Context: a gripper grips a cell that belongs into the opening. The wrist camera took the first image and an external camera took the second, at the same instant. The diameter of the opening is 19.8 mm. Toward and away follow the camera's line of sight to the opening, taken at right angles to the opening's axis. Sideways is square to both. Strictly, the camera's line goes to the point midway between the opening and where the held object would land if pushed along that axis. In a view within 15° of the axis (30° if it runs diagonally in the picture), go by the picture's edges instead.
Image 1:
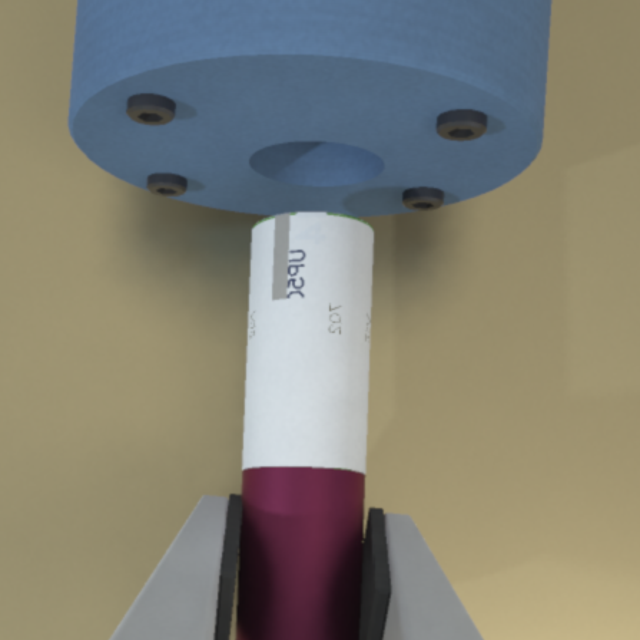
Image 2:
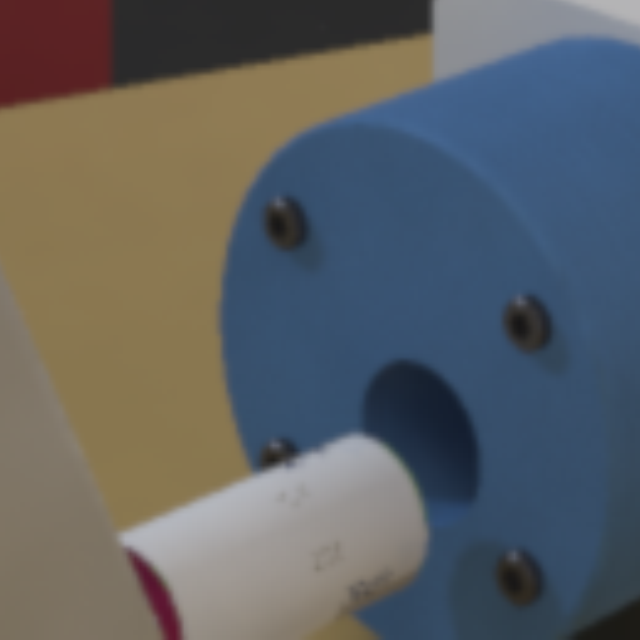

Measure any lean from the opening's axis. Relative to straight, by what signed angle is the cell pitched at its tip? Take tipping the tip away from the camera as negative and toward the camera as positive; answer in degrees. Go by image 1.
-2°

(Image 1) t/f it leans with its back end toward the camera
true

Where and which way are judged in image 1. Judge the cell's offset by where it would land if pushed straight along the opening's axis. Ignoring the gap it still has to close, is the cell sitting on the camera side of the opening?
No

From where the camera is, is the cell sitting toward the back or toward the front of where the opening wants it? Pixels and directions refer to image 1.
back

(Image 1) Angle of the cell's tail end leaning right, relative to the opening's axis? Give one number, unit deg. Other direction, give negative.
2
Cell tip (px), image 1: (312, 229)
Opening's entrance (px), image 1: (316, 165)
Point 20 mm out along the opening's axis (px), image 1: (306, 300)
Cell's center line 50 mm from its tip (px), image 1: (300, 559)
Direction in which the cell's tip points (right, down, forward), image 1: [0.05, -1.00, 0.07]
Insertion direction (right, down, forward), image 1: [0.07, -1.00, 0.03]
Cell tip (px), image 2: (372, 512)
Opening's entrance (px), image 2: (420, 443)
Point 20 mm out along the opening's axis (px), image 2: (291, 502)
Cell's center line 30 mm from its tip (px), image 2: (175, 603)
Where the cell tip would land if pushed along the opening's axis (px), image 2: (421, 489)
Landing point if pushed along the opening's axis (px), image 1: (316, 177)

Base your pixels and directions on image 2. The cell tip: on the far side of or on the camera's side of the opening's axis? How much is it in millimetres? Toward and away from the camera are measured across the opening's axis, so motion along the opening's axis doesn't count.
Far side, 3 mm
